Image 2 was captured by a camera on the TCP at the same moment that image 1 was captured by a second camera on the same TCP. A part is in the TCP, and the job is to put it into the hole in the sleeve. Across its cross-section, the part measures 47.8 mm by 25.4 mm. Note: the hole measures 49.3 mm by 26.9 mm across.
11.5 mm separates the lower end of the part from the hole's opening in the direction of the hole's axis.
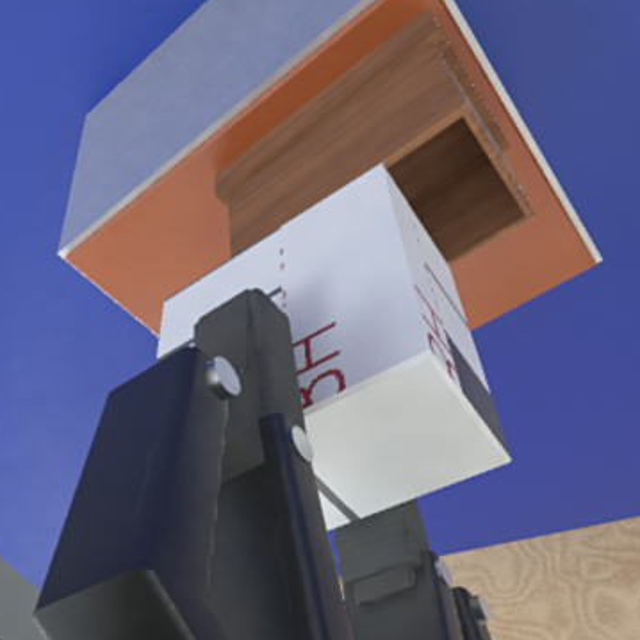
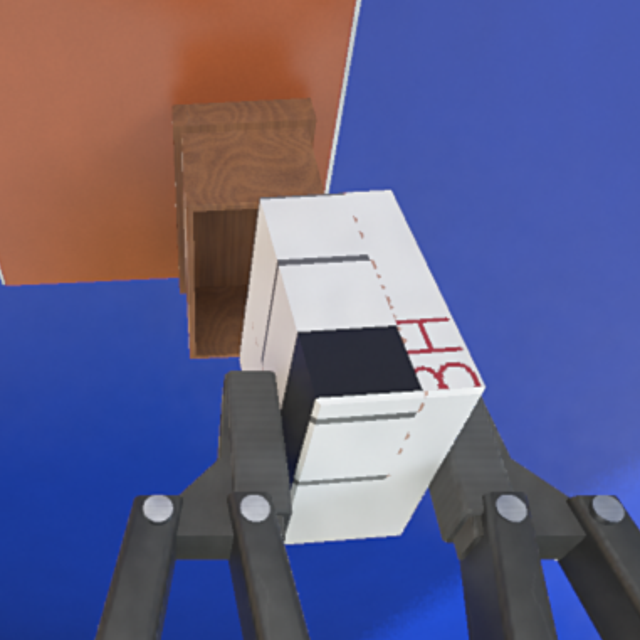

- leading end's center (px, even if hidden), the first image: [301, 281]
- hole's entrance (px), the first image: [378, 242]
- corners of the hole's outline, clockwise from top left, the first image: [241, 267], [462, 115], [526, 215], [314, 339]
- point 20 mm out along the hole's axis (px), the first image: [396, 306]
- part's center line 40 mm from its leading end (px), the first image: [313, 433]
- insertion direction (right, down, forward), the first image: [0.02, -0.74, 0.67]
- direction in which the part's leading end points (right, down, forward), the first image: [0.07, -0.71, 0.70]
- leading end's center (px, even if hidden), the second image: [305, 282]
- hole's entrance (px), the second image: [249, 289]
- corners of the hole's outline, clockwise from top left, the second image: [193, 211], [318, 205], [295, 351], [195, 356]
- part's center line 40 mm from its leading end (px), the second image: [353, 436]
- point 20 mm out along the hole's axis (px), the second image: [258, 353]
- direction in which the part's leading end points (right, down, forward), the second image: [-0.09, -0.76, 0.64]
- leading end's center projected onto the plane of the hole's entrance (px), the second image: [298, 247]
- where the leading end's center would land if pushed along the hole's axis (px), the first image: [295, 246]
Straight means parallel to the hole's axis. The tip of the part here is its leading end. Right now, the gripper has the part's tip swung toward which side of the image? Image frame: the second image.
Left
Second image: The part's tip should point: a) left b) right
b
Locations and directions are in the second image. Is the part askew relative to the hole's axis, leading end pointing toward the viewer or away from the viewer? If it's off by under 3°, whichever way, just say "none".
none
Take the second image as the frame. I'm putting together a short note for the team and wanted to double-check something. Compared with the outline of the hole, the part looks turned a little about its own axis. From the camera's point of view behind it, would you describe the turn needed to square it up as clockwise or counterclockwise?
Counterclockwise
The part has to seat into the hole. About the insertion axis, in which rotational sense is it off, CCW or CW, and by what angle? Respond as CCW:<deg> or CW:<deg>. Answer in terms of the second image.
CW:2
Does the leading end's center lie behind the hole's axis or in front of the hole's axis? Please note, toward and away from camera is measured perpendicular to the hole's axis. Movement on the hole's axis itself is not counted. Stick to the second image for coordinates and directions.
in front
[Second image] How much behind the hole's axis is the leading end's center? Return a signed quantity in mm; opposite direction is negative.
-10.8
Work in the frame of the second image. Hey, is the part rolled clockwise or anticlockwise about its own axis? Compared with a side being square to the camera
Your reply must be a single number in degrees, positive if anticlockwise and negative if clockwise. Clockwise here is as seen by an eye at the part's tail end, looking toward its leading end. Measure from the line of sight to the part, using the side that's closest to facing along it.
-21
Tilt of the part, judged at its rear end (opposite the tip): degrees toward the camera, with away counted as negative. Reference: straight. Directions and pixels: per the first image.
3°
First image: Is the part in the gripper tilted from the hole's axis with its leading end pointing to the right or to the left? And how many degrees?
right, 2°
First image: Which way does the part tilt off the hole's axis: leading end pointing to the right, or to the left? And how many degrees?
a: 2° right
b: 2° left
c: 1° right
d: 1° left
a
